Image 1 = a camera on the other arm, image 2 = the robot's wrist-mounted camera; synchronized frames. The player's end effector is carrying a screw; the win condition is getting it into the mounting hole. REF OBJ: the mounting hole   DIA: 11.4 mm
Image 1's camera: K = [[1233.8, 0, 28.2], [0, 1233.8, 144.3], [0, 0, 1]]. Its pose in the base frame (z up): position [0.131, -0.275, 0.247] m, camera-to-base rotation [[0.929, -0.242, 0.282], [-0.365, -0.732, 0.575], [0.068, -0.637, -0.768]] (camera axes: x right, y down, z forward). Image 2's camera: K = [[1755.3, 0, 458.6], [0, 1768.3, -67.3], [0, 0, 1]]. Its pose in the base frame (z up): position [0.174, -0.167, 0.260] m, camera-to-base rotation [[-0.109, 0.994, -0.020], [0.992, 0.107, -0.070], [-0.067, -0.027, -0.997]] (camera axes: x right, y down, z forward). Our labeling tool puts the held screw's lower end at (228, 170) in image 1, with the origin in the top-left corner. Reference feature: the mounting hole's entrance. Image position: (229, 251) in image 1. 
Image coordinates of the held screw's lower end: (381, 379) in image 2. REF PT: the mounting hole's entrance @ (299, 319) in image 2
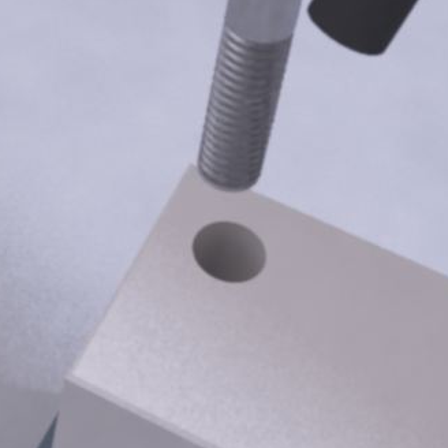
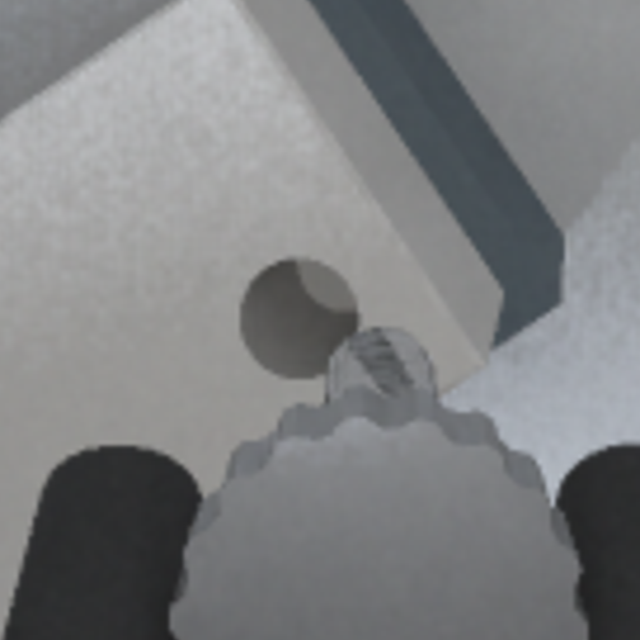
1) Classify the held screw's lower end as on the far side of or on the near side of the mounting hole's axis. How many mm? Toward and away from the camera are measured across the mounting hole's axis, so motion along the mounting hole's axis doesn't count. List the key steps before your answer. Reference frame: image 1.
Image 1: tip at (228, 170), mounting hole at (229, 251)
Image 2: tip at (381, 379), mounting hole at (299, 319)
Let g be the gap along the axis, d the offset away from image 1's camera, and s the offset to the right in image 1
s ≈ -3.9 mm
In image 1 it looks 11.6 mm out along the axis: 0.6 g + 0.8 d + 0.01 s = 11.6
In image 2 it looks 9.1 mm across the axis (right is positive): 0.99 d - 0.14 s = 9.1
Solving: g = 7.9 mm, d = 8.6 mm
Final answer: 8.6 mm to the far side
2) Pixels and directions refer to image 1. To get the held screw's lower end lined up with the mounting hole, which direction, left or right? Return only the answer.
Right
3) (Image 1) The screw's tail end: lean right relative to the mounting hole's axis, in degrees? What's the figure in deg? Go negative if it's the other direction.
-4
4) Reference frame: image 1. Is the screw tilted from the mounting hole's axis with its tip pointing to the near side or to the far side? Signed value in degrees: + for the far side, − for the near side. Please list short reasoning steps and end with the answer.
Tip at (228, 170)
30 mm back along its center line: (261, 15)
If it were straight, that would be at (271, 31)
The difference has a component of 13.9 px to the far side
At about 5.09 px/mm, that's 13.9 / 5.09 = 2.7 mm
Its tail end leans asin(2.7 / 30) = 5° that way, so its tip points to the near side
Final answer: -5
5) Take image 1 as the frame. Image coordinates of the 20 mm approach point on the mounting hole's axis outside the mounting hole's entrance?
(256, 170)
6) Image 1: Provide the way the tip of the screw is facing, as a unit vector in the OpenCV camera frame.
[-0.04, 0.72, 0.70]
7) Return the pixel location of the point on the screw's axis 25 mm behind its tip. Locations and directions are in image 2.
(380, 462)
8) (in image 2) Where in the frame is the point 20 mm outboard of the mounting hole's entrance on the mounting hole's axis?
(261, 365)
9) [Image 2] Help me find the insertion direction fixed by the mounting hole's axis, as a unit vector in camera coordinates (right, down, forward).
[0.07, 0.03, 1.00]
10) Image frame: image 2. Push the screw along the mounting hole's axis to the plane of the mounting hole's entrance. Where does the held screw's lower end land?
(390, 360)
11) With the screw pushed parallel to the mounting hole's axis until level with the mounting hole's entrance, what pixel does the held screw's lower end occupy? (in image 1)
(218, 201)
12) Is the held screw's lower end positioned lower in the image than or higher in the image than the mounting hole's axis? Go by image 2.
Lower
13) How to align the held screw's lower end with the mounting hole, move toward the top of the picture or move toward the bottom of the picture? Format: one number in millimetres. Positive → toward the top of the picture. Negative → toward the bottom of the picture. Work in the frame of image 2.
3.8
